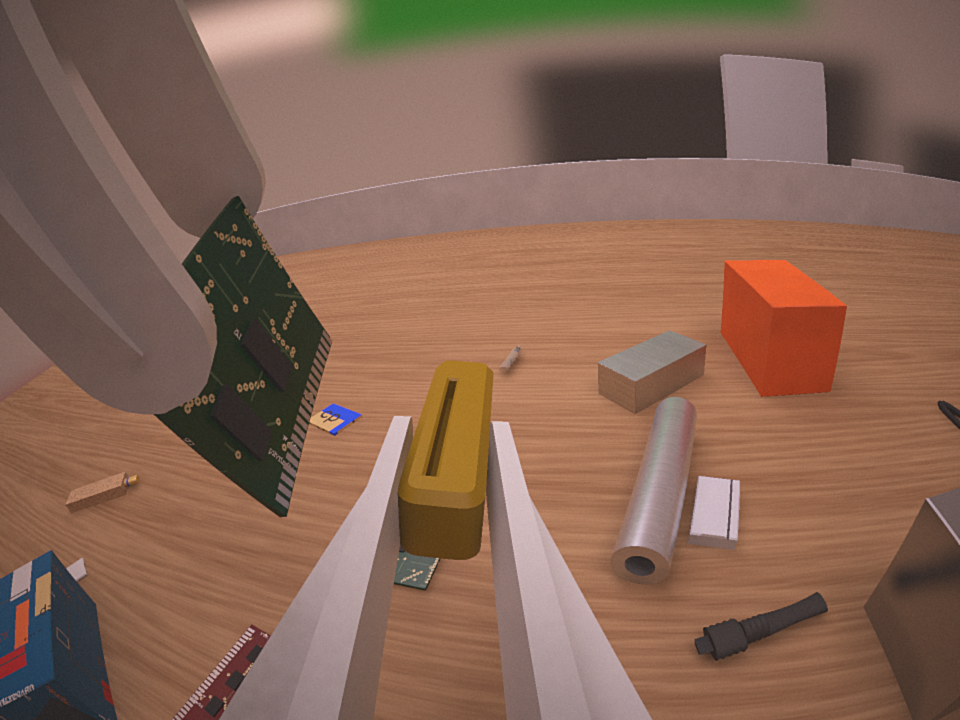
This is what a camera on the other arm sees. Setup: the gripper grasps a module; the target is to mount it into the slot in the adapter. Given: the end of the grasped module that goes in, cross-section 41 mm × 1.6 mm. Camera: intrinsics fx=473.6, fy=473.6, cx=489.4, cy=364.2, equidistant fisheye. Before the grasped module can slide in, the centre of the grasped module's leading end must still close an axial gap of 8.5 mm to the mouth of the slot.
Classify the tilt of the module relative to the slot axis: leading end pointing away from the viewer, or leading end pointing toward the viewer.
Away
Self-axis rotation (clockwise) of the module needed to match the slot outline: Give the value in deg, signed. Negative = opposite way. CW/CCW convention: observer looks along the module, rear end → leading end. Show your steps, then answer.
Across its leading end, its midline runs from (284, 516) to (329, 342)
Matched to the slot, that would run from (284, 516) to (329, 342)
So it's rolled about 0°
Answer: 0
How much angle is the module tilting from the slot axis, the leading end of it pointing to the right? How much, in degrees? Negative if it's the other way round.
24
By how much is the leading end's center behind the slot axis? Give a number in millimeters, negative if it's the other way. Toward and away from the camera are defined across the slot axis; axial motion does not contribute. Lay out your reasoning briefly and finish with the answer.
Leading end at (307, 419), slot at (443, 418)
Gap along the axis ≈ 8.5 mm
Pushed straight in, it lands at (312, 455)
Its miss has a component of 32.3 px toward the viewer
Scale that way ≈ 2.58 px/mm
Offset = 32.3 / 2.58 = 12.5 mm
Answer: -12.5
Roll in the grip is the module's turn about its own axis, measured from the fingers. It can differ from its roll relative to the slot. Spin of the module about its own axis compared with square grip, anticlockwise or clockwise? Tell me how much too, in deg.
Clockwise, 15°
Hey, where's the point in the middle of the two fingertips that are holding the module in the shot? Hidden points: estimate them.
(214, 289)
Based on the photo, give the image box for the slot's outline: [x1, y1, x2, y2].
[425, 378, 457, 474]
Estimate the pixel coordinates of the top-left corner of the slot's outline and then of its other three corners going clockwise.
(449, 378), (457, 379), (436, 474), (425, 473)
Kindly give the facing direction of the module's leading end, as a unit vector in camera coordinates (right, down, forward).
[0.27, 0.64, 0.72]
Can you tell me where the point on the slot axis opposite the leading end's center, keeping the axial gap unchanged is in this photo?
(444, 384)
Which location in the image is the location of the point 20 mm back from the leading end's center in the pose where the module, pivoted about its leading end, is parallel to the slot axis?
(297, 318)
